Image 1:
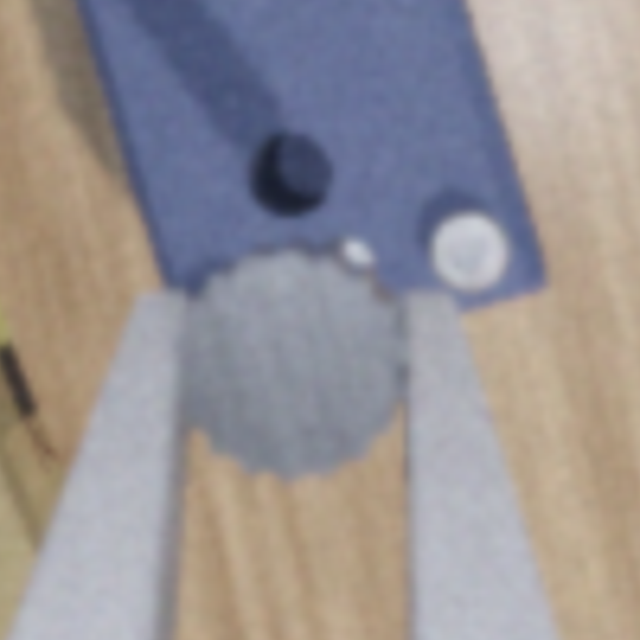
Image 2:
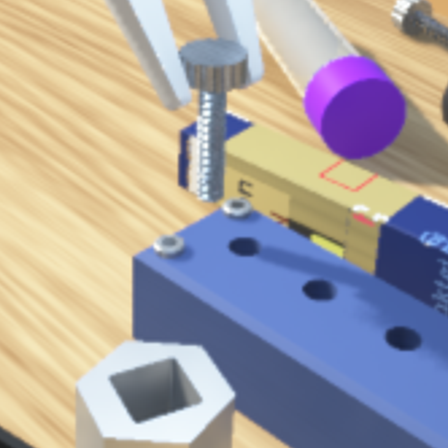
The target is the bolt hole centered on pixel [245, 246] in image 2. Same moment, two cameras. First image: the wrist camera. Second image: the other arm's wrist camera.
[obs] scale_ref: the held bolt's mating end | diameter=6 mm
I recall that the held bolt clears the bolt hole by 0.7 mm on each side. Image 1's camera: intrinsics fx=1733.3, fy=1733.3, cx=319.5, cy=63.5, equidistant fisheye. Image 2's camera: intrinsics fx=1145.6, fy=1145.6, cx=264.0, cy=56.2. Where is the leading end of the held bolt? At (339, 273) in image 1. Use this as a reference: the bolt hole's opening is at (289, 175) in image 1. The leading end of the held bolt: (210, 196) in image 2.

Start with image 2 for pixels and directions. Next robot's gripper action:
Move the held bolt 8.2 mm to the right and 3.1 mm nearer to the camera. Then guide it straight in.
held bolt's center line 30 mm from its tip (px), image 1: (296, 353)
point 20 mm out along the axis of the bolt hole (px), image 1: (254, 197)
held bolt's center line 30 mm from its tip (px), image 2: (213, 70)
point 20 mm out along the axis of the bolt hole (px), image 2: (250, 168)
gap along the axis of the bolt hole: 10.5 mm
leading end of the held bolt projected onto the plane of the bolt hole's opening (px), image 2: (208, 236)
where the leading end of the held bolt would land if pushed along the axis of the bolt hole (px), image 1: (352, 256)

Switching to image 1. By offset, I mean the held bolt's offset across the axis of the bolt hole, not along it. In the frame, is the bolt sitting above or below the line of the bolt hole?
Below

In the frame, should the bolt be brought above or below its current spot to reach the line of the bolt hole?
Above

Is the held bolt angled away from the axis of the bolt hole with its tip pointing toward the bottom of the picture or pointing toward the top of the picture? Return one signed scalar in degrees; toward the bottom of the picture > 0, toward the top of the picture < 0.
-1.8
